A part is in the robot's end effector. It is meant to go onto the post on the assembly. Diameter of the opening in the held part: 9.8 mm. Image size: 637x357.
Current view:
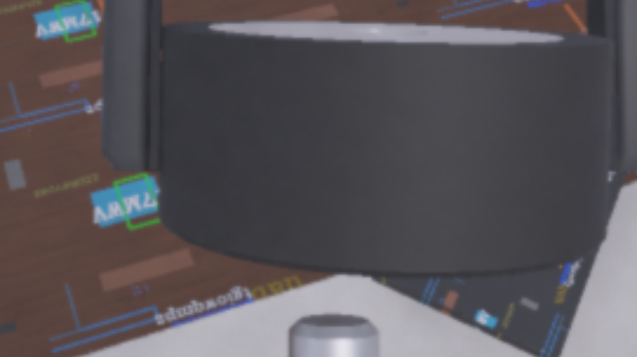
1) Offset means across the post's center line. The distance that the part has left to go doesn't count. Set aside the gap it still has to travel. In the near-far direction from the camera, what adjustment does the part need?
Move it nearer the camera.

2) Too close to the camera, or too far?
Too far.

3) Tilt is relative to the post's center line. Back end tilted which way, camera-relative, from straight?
Toward the camera.

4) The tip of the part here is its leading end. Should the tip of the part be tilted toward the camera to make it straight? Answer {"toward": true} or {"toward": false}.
{"toward": true}

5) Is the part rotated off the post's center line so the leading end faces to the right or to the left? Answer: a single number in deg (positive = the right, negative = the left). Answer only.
-2

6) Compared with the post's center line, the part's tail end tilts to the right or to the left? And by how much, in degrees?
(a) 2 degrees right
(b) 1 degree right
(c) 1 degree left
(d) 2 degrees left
a
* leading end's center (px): (377, 221)
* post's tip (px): (333, 320)
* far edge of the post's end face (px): (334, 313)

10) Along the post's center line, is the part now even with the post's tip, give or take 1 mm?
no
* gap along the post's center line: 9.6 mm
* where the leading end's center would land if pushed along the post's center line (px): (378, 311)
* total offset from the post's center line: 7.1 mm
